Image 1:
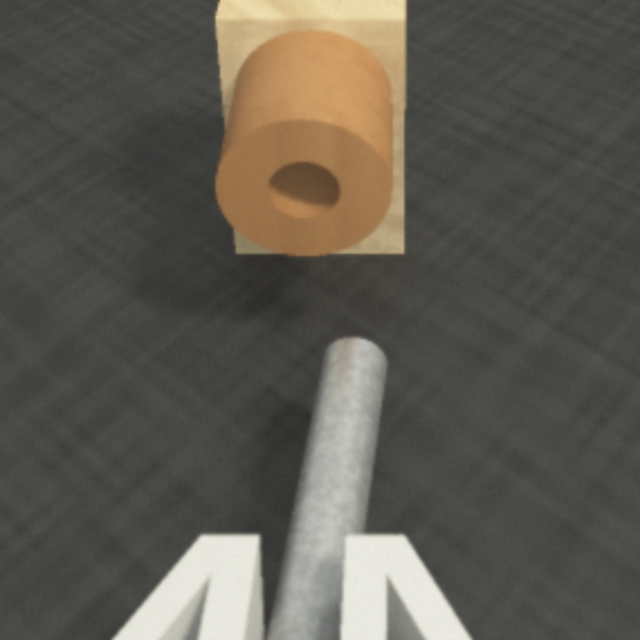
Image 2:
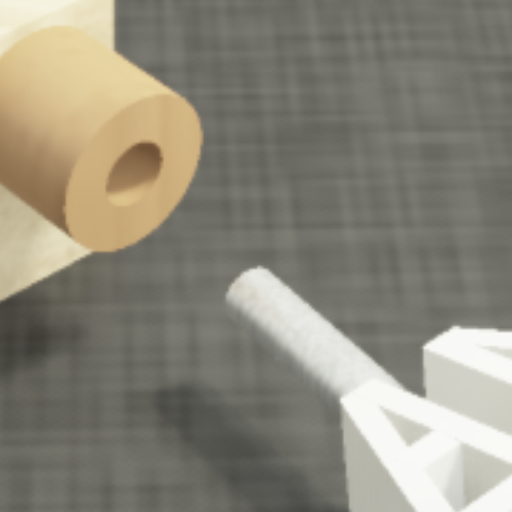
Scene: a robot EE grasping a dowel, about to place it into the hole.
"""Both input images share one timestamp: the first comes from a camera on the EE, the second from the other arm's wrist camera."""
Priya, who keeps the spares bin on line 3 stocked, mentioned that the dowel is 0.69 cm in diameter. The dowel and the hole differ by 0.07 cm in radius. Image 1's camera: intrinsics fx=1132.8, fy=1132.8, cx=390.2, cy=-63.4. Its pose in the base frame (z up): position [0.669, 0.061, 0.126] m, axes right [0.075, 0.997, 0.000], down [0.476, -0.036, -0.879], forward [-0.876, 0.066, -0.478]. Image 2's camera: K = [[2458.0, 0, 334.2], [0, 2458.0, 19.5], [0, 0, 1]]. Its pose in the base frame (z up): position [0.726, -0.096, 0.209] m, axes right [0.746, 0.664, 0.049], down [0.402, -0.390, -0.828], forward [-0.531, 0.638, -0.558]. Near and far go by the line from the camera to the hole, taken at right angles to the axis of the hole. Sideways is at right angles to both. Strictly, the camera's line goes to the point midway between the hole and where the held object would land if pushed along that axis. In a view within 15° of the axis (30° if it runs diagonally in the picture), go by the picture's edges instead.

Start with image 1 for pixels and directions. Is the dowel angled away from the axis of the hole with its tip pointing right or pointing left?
Right
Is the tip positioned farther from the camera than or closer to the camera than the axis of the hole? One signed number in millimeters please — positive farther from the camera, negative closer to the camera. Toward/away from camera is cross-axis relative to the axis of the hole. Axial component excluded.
12.1
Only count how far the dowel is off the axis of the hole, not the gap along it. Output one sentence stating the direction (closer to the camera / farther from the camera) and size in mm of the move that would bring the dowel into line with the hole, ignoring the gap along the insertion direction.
Move it 12.1 mm closer to the camera.
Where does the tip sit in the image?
(356, 356)
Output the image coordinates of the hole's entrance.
(304, 190)
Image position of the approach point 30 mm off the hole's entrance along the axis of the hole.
(281, 415)
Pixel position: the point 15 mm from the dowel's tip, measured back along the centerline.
(335, 477)
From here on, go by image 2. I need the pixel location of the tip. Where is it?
(245, 291)
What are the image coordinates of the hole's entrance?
(134, 173)
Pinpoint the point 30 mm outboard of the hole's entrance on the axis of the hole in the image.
(319, 306)
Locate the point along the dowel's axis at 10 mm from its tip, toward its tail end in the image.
(298, 337)
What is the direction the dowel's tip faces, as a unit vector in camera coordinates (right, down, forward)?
[-0.61, -0.45, 0.65]
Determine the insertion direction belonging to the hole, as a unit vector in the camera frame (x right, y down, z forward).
[-0.69, -0.43, 0.58]
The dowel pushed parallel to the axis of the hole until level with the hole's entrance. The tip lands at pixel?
(174, 238)
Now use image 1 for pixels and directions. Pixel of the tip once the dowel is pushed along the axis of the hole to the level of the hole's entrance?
(359, 272)
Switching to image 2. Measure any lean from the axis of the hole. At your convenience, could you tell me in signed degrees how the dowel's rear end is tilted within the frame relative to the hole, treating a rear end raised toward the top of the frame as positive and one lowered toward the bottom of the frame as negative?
-3.9°
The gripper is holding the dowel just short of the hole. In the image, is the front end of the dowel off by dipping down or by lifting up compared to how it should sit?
up
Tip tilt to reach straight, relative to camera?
4.8° toward the camera.
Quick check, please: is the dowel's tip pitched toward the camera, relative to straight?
No
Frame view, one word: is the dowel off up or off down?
down
